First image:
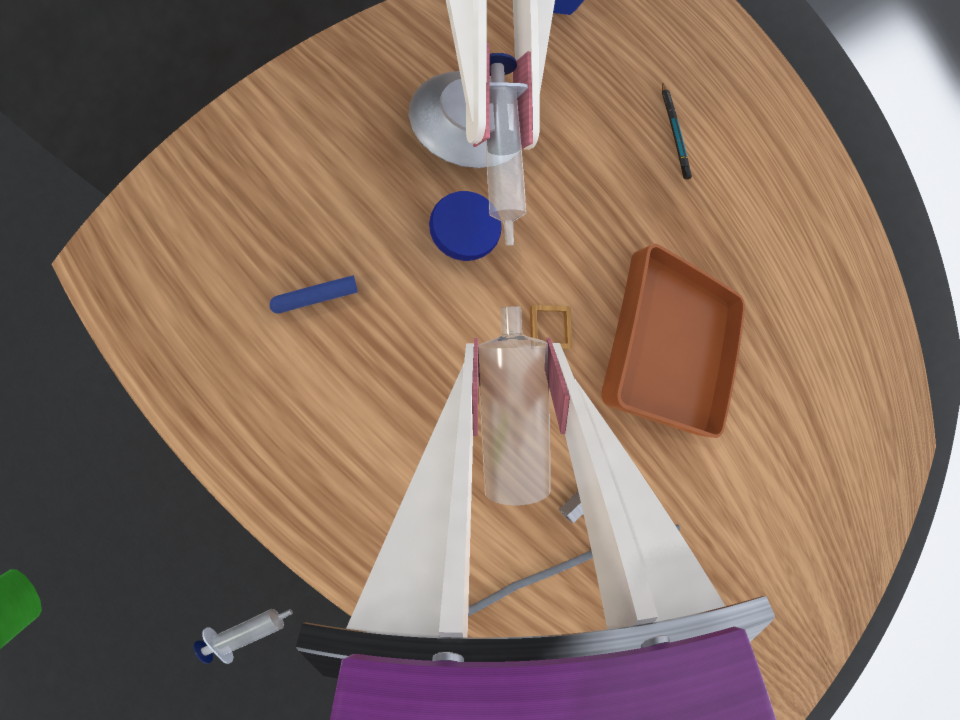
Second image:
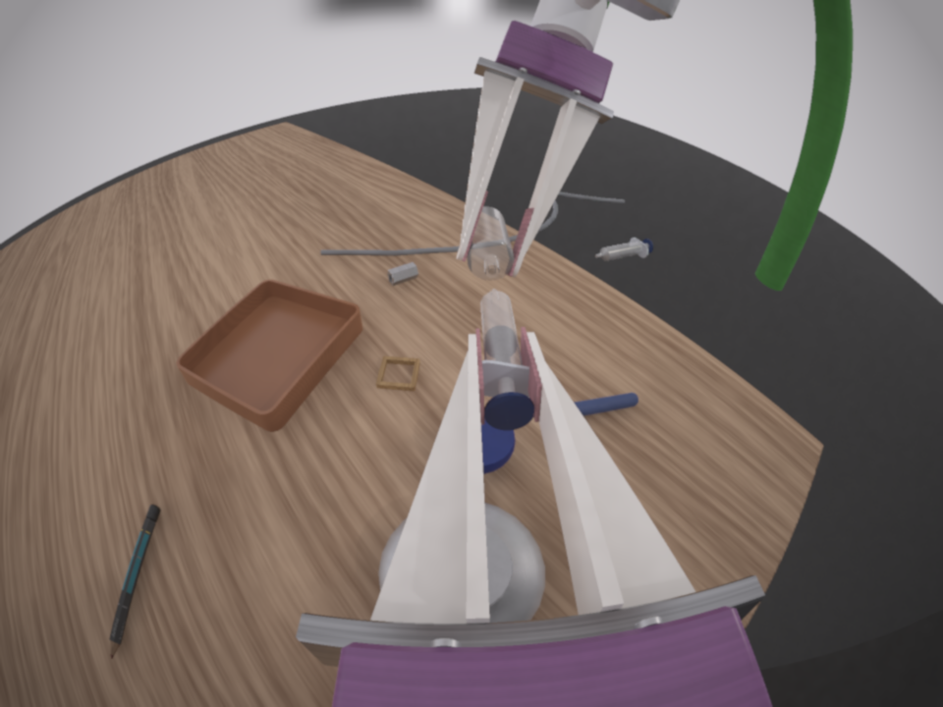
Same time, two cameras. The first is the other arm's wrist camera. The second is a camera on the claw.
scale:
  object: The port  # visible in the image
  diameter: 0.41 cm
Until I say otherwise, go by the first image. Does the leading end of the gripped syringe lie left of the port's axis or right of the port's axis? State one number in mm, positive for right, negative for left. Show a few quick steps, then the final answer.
Tip at (509, 245), port at (510, 306)
Gap along the axis ≈ 23.4 mm
Pushed straight in, it lands at (513, 306)
Its miss has a component of 2.8 px right
Scale that way ≈ 2.67 px/mm
Offset = 2.8 / 2.67 = 1.0 mm
=> 1.0

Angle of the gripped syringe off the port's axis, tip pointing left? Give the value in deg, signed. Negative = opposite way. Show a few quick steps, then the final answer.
Tip at (509, 245)
50 mm back along its center line: (501, 125)
If it were straight, that would be at (501, 125)
The difference has a component of 0.5 px right
At about 2.52 px/mm, that's 0.5 / 2.52 = 0.2 mm
Its tail end leans asin(0.2 / 50) = 0° that way
=> 0

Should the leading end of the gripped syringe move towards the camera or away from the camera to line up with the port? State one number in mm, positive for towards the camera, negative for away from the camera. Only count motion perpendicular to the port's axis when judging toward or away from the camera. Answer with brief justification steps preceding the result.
The first image: tip at (509, 245), port at (510, 306)
The second image: tip at (493, 291), port at (492, 271)
Let g be the gap along the axis, d the offset away from the first image's camera, and s the offset to the right in the first image
s ≈ 1.0 mm
In the first image it looks 23.4 mm out along the axis: 1.0 g - 0.02 d = 23.4
In the second image it looks 9.7 mm out along the axis: 0.46 g + 0.76 d - 0.47 s = 9.7
Solving: g = 23.4 mm, d = -0.8 mm
=> -0.8

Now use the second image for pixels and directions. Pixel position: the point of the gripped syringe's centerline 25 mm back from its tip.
(497, 319)

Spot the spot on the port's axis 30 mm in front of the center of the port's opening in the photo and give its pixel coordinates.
(496, 300)

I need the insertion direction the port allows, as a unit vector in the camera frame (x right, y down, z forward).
[-0.01, -0.62, 0.78]

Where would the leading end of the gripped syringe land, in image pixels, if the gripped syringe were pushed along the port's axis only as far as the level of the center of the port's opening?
(491, 269)
